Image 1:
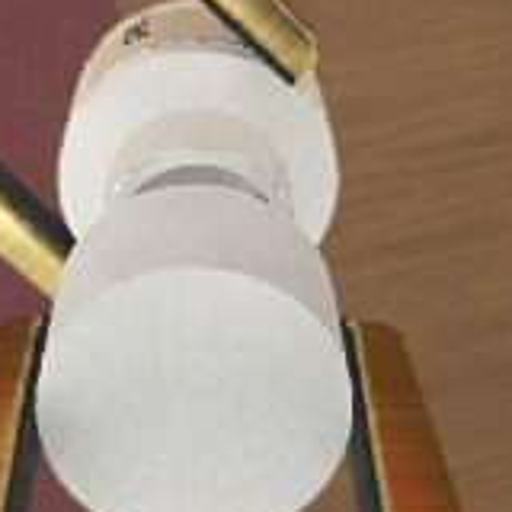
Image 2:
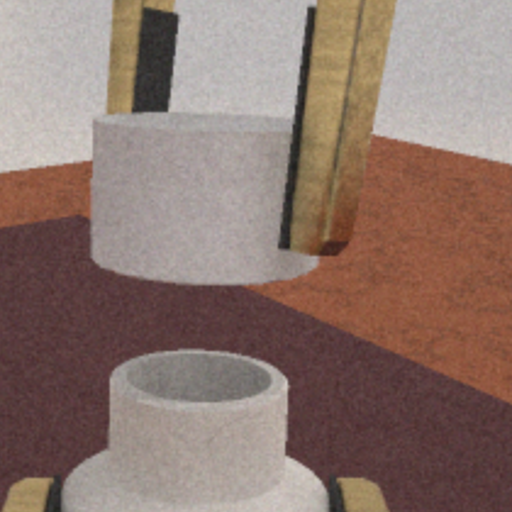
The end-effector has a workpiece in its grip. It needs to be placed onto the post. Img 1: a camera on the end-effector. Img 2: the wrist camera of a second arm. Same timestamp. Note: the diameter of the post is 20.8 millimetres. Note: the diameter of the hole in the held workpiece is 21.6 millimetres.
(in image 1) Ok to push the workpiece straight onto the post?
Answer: Yes. It's lined up and straight, so slide it straight on.
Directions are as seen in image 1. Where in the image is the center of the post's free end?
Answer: (197,240)
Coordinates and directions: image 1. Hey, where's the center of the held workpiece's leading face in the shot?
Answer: (195,310)
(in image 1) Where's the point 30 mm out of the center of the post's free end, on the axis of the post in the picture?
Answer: (196,411)
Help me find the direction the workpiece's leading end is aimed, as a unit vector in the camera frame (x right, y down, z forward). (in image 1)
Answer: [0.01, -0.26, 0.96]
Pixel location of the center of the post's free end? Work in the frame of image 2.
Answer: (199,376)
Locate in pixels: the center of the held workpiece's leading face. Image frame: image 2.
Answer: (204,258)
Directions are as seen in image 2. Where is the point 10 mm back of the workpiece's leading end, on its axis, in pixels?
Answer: (207,172)
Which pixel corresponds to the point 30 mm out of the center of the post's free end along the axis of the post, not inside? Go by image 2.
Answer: (207,119)
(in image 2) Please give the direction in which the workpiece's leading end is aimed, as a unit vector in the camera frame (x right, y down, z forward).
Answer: [-0.03, 0.99, 0.15]
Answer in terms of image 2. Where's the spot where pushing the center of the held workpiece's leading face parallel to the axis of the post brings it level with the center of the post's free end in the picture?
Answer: (200,376)
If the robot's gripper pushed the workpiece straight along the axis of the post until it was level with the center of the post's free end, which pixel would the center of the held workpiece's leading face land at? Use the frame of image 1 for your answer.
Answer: (195,240)
